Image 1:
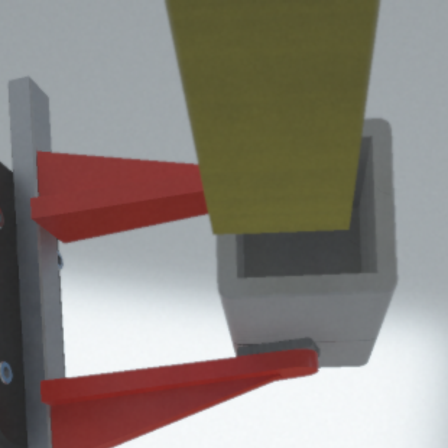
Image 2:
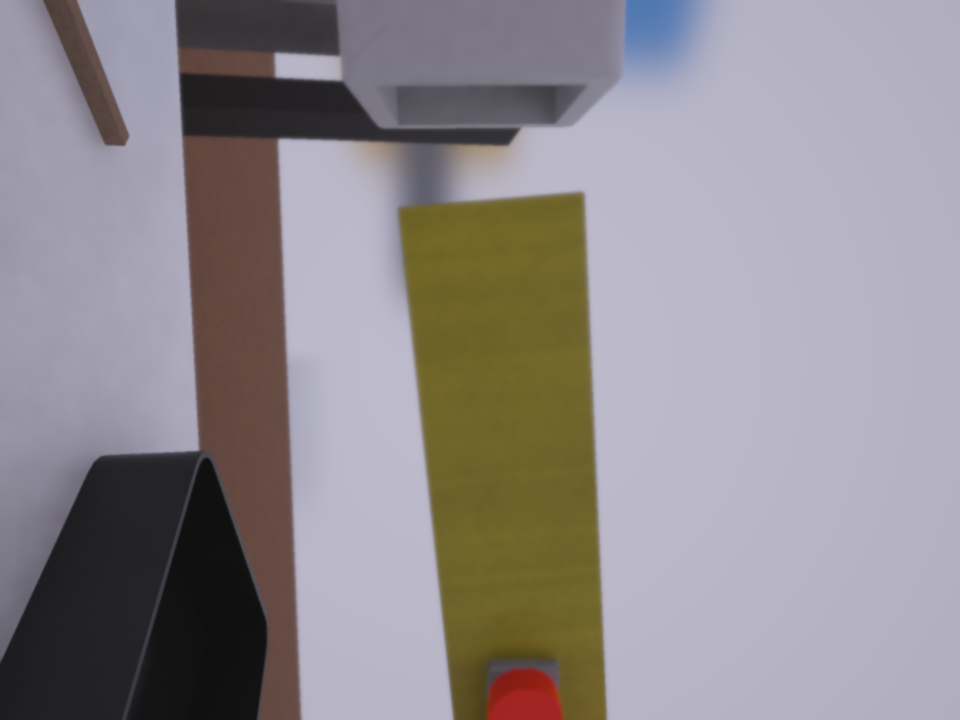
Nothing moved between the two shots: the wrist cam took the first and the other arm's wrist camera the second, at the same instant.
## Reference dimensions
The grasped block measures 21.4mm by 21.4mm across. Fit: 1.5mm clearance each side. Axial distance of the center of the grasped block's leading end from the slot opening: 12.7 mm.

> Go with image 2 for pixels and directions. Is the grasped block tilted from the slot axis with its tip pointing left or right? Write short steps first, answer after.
Tip at (487, 203)
50 mm back along its center line: (513, 547)
If it were straight, that would be at (490, 548)
The difference has a component of 23.4 px right
At about 6.67 px/mm, that's 23.4 / 6.67 = 3.5 mm
Its rear end leans asin(3.5 / 50) = 4° that way, so its tip points left
Answer: Left
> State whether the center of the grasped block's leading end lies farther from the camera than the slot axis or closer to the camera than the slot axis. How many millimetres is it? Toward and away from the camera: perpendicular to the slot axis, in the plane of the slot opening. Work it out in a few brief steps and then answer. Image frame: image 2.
Image 2: tip at (487, 203), slot at (479, 107)
Image 1: tip at (278, 169), slot at (304, 206)
Let g be the gap along the axis, d the offset away from image 2's camera, and s the offset to the right in image 2
s ≈ 0.9 mm
In image 2 it looks 11.6 mm out along the axis: 0.98 g + 0.19 d = 11.6
In image 1 it looks -4.4 mm across the axis (right is positive): 0.99 d - 0.11 s = -4.4
Solving: g = 12.7 mm, d = -4.3 mm
Answer: 4.3 mm closer
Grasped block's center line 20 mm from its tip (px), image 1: (276, 89)
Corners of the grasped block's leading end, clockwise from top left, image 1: (210, 109), (343, 103), (348, 230), (212, 235)
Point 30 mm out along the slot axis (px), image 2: (481, 328)
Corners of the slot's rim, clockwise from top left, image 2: (375, 85), (588, 84), (555, 123), (398, 125)
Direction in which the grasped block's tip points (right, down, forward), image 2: [-0.08, -0.97, -0.21]
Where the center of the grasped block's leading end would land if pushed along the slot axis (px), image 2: (486, 100)
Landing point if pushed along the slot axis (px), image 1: (279, 203)
